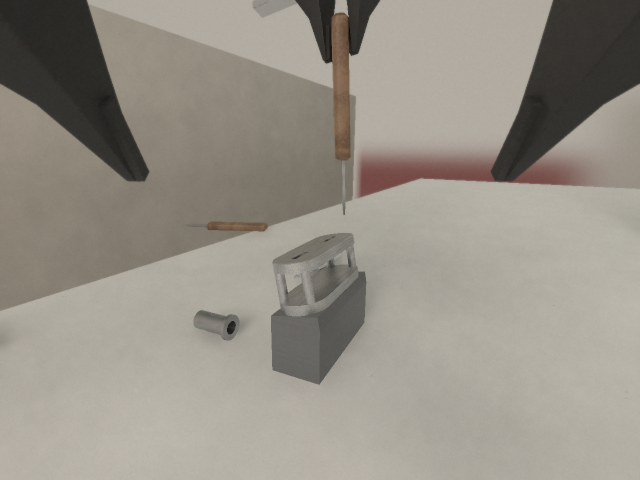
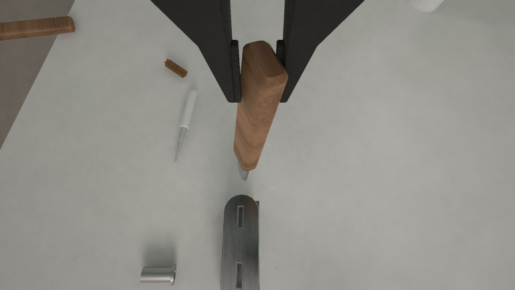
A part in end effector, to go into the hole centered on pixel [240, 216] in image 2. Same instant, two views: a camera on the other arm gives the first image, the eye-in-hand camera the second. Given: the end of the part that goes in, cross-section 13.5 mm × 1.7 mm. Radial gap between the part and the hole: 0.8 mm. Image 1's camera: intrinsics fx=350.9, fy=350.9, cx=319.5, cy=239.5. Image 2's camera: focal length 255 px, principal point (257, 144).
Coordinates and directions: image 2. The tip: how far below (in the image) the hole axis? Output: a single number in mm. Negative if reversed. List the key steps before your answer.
Tip at (240, 175), hole at (240, 216)
Gap along the axis ≈ 10.4 mm
Pushed straight in, it lands at (241, 179)
Its miss has a component of 37.6 px up in the image
Scale that way ≈ 1.33 px/mm
Offset = 37.6 / 1.33 = 28.3 mm
=> -28.3

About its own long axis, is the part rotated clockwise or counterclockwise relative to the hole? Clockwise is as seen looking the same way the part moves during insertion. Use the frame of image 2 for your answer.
Counterclockwise

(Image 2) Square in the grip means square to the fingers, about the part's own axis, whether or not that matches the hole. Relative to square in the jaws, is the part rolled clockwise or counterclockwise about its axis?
Counterclockwise

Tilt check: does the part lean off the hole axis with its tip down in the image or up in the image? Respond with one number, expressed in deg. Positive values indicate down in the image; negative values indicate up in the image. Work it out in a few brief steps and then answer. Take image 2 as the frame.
Tip at (240, 175)
50 mm back along its center line: (246, 148)
If it were straight, that would be at (235, 148)
The difference has a component of 0.7 px up in the image
At about 1.66 px/mm, that's 0.7 / 1.66 = 0.4 mm
Its back end leans asin(0.4 / 50) = 0° that way
=> 0

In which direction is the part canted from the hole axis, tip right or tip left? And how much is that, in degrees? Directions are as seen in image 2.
Left, 7 deg

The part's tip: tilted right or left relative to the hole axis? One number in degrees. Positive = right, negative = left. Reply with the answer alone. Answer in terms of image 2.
-7
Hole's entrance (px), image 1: (329, 238)
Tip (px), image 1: (343, 214)
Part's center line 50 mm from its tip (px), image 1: (342, 138)
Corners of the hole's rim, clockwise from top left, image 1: (321, 241), (331, 236), (336, 235), (326, 241)
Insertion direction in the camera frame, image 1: [0.15, 0.97, 0.18]
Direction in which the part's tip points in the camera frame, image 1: [0.04, 0.97, 0.22]
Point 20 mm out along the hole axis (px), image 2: (238, 212)
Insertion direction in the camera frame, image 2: [0.00, 0.40, 0.92]
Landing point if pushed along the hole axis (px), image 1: (346, 229)

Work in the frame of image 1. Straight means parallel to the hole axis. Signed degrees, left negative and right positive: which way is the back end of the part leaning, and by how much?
+7°

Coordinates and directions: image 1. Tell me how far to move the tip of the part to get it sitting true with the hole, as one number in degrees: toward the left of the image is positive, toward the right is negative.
-7°

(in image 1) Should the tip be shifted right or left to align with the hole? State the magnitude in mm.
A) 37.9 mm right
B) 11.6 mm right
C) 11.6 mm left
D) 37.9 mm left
C
